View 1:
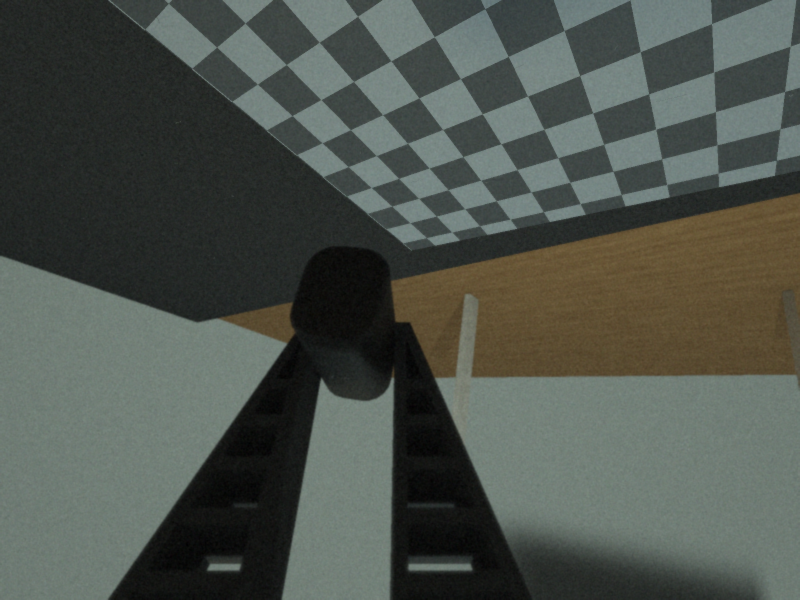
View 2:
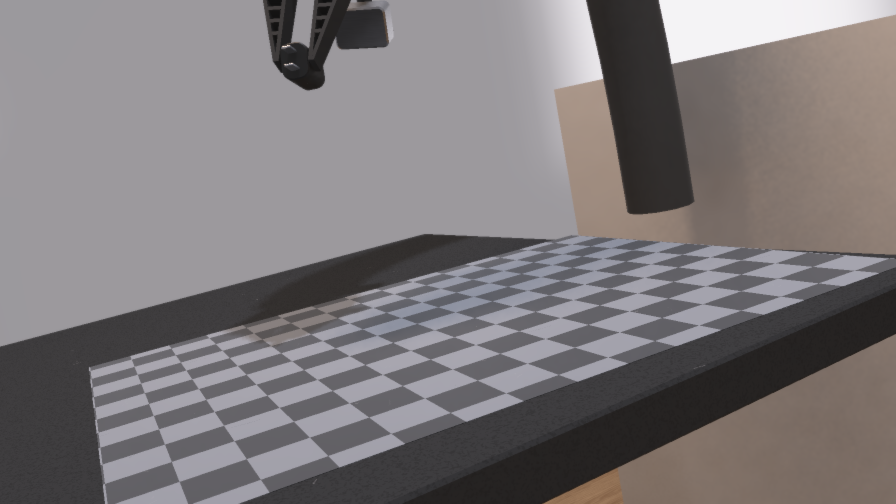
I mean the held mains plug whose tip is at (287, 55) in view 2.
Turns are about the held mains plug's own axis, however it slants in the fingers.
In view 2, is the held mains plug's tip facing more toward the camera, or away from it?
Toward
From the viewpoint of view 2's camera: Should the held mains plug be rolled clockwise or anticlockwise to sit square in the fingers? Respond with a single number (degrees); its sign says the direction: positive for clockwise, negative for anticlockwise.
9
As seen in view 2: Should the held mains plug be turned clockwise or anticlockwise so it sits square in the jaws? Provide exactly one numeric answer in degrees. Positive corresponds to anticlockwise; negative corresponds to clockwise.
-9
